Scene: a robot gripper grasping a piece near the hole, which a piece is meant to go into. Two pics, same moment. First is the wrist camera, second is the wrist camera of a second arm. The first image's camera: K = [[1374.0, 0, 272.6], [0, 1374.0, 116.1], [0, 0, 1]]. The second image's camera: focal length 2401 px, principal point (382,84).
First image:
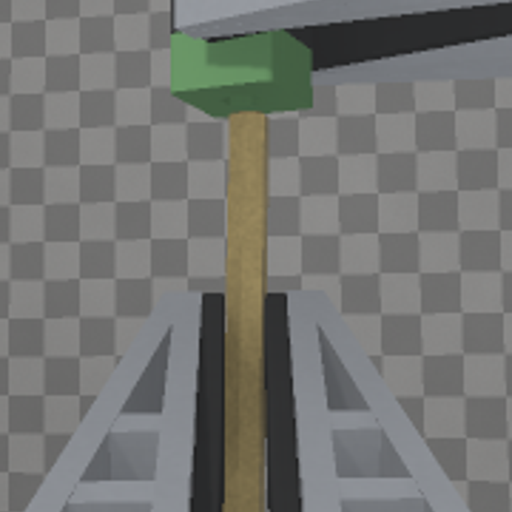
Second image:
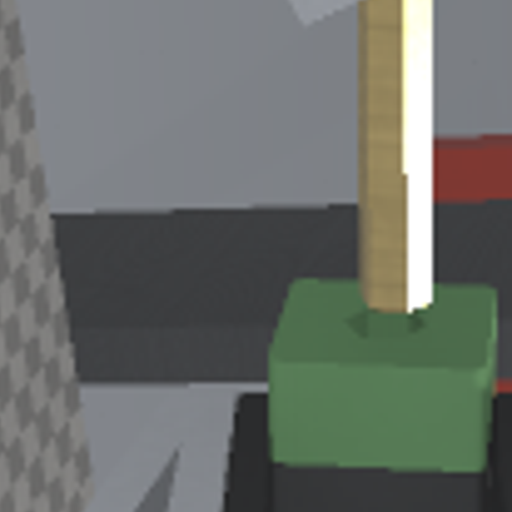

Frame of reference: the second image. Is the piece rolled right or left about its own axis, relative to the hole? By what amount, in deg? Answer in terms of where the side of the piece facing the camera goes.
left, 9 degrees

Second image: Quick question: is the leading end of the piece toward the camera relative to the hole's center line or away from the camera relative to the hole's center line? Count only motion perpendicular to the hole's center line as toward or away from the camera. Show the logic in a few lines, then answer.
The second image: tip at (396,302), hole at (385,322)
The first image: tip at (249,114), hole at (242,100)
Let g be the gap along the axis, d the offset away from the second image's camera, and s the offset to the right in the second image
s ≈ 0.5 mm
In the second image it looks 1.0 mm out along the axis: 0.91 g + 0.41 d = 1.0
In the first image it looks 0.6 mm across the axis (right is positive): -0.87 d - 0.49 s = 0.6
Solving: g = 1.5 mm, d = -1.0 mm
So: toward

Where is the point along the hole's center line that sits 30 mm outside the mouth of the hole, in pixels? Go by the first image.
(243,434)

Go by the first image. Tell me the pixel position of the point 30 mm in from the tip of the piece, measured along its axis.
(244,453)

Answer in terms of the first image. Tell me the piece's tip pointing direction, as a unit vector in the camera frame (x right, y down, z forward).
[0.01, -0.97, 0.23]

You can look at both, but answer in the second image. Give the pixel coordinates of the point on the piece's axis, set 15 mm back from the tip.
(394,10)

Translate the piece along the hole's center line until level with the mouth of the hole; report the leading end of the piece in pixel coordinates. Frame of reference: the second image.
(396,330)

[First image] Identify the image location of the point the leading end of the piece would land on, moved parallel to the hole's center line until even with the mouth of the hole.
(249,97)
